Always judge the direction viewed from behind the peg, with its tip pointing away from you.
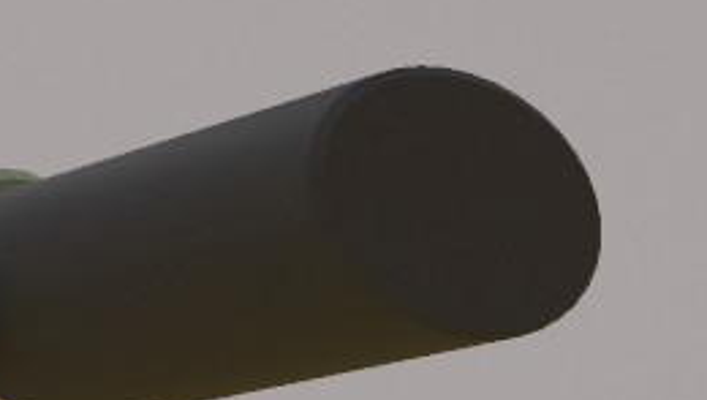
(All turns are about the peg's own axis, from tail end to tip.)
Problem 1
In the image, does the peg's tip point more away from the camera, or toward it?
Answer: toward

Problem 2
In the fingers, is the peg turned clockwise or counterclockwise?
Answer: counterclockwise

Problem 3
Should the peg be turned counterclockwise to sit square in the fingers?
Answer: no
